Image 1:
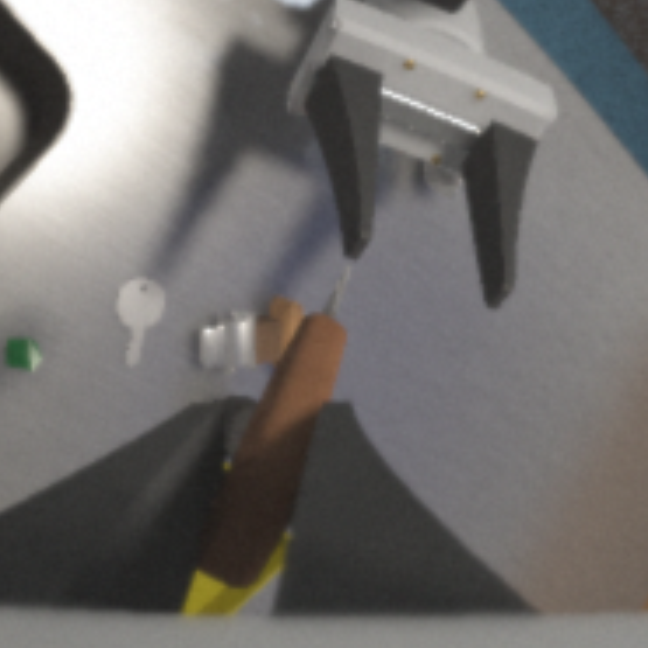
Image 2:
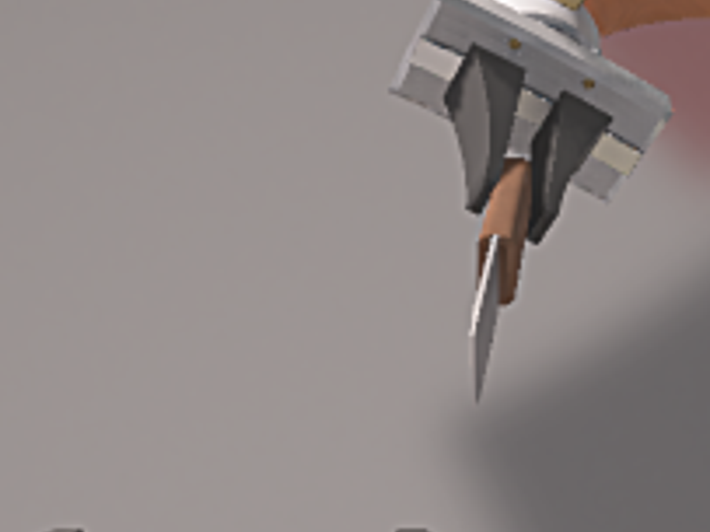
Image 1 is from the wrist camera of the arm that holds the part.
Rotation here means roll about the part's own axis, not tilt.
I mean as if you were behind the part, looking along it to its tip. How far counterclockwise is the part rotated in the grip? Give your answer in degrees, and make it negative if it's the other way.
-29
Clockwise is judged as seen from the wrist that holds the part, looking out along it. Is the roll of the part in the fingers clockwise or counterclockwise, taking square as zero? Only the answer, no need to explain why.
clockwise
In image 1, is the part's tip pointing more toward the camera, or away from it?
away
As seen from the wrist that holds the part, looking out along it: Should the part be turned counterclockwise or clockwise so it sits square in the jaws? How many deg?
29° counterclockwise
